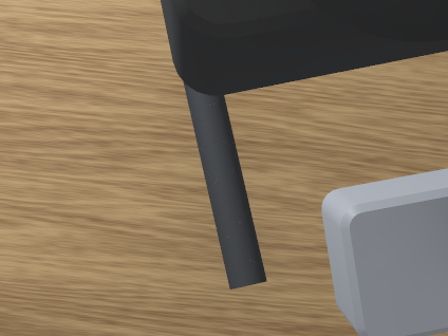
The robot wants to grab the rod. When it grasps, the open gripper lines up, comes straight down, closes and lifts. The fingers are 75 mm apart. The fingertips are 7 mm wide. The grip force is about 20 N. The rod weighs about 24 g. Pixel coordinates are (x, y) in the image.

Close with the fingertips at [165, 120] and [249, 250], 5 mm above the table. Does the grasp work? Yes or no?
No
